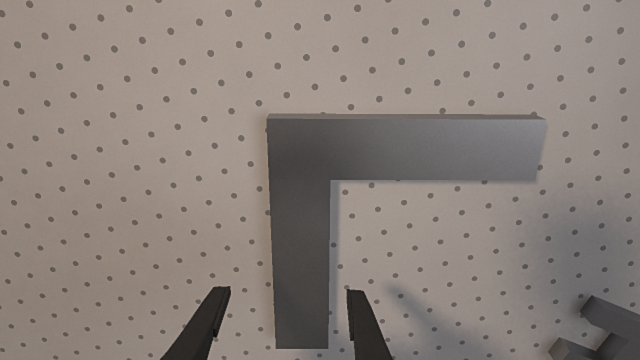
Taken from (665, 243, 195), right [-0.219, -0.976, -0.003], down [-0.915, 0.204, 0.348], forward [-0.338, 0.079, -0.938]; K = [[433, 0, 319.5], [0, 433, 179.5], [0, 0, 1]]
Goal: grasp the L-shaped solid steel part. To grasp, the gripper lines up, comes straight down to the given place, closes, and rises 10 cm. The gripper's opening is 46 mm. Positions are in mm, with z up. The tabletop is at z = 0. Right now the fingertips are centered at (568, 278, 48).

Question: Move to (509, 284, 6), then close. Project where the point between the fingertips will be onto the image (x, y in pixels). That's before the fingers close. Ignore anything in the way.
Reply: (310, 338)

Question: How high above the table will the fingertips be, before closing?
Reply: 6 mm

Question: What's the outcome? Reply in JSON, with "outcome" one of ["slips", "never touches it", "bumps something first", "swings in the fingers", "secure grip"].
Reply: {"outcome": "swings in the fingers"}

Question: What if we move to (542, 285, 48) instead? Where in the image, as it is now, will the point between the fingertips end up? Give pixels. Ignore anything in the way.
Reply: (287, 345)
